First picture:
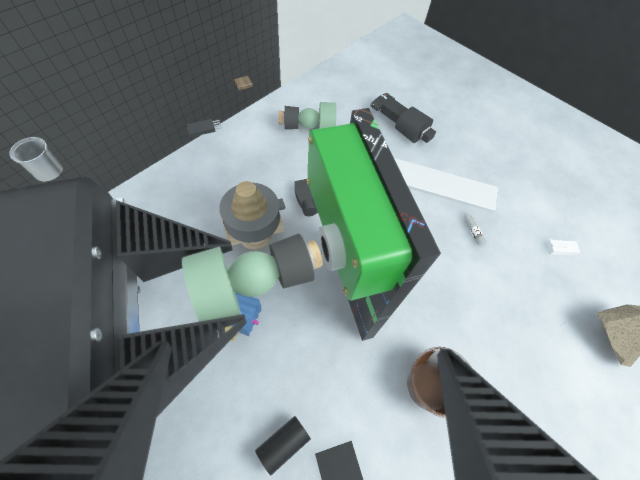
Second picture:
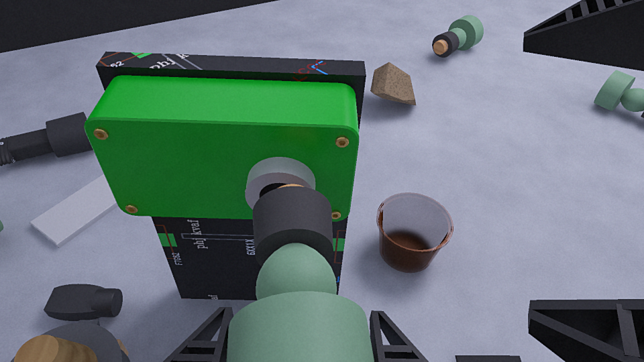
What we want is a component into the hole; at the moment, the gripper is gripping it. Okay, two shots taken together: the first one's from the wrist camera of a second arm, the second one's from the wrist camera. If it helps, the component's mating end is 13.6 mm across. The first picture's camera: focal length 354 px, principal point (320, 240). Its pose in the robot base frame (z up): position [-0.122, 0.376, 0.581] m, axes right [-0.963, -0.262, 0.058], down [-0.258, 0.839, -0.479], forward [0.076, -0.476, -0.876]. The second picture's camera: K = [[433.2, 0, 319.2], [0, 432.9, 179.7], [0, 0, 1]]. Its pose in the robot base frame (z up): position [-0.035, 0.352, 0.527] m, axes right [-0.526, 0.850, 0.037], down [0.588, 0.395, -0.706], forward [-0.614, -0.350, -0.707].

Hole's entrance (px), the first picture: (325, 248)
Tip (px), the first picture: (317, 253)
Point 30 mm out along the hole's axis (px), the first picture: (266, 262)
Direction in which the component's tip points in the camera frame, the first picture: [0.93, -0.29, 0.23]
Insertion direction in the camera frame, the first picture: [0.96, -0.22, 0.18]
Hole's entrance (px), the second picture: (280, 197)
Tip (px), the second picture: (291, 198)
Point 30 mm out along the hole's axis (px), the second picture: (272, 276)
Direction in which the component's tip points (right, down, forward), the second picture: [-0.09, -0.70, 0.71]
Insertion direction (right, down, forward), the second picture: [0.01, -0.71, 0.71]
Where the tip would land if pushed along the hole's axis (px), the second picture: (292, 186)
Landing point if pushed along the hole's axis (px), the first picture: (328, 250)
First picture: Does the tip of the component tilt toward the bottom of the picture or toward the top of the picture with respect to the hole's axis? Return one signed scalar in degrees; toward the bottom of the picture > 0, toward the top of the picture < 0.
-5
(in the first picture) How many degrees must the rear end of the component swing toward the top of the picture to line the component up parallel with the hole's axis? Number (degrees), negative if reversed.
+5
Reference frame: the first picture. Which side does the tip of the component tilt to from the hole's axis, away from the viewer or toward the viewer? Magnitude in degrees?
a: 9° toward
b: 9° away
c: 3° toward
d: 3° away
d
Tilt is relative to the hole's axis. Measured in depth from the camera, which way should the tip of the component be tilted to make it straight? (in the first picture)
Toward the camera
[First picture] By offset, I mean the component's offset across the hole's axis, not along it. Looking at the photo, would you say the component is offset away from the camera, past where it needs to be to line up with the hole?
No
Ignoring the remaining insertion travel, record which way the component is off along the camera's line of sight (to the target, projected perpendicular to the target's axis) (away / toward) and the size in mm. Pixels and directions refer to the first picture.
Toward, 6.7 mm
